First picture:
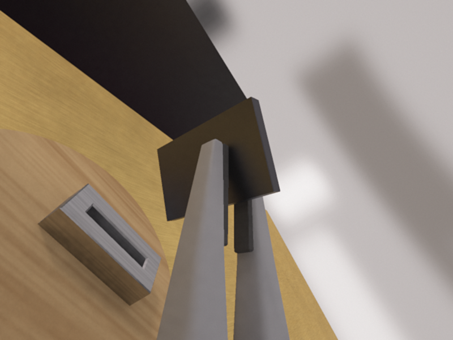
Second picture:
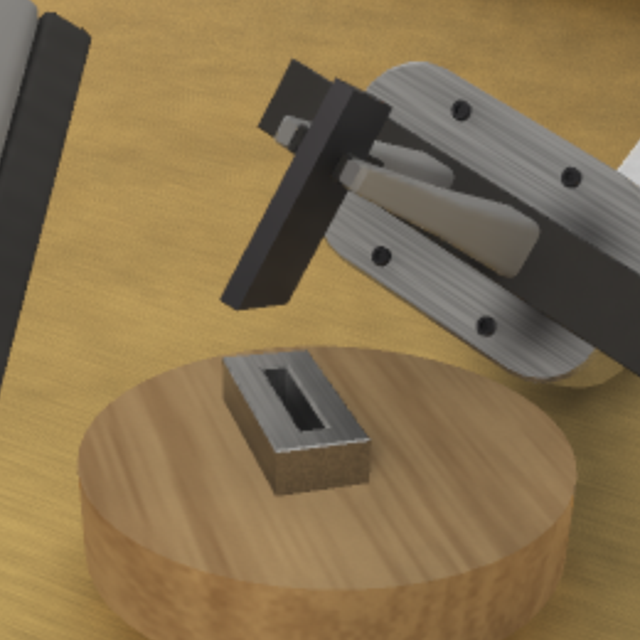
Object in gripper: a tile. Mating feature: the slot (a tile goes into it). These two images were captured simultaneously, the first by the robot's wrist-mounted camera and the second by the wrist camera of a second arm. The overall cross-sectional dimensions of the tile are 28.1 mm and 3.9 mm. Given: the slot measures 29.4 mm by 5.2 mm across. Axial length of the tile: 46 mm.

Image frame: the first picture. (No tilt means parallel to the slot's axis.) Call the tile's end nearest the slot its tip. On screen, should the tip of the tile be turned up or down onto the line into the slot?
down
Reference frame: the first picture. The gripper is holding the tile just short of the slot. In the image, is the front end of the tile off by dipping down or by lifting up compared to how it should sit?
up
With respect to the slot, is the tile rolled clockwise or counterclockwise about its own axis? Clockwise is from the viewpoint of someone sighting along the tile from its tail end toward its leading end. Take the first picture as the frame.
Clockwise
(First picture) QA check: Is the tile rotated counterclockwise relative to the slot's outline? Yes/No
No
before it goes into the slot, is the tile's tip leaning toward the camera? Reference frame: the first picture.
no
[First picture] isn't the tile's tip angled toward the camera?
no
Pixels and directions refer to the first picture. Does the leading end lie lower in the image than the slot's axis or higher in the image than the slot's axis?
Higher
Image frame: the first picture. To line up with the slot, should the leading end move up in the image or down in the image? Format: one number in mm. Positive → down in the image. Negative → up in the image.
7
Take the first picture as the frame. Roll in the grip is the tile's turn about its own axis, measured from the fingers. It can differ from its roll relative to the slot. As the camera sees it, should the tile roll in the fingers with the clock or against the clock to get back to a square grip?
with the clock
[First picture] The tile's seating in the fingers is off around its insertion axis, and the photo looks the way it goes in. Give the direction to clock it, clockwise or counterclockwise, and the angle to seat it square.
clockwise, 17.4°
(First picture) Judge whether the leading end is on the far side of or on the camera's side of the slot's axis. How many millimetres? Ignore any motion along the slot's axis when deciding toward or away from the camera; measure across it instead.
Far side, 8 mm
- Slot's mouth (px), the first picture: (119, 236)
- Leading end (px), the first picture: (165, 184)
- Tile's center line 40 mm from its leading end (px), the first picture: (249, 149)
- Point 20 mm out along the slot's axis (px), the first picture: (160, 209)
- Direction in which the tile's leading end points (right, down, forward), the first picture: [-0.75, 0.29, 0.59]
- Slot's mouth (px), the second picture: (293, 396)
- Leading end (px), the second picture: (254, 302)
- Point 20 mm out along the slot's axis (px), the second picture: (294, 308)
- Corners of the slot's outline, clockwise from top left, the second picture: (262, 367), (286, 365), (326, 426), (301, 429)
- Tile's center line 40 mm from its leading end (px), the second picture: (351, 120)
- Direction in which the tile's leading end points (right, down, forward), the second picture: [-0.51, 0.84, 0.19]
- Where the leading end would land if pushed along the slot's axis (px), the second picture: (255, 410)
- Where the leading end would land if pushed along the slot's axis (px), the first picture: (119, 215)
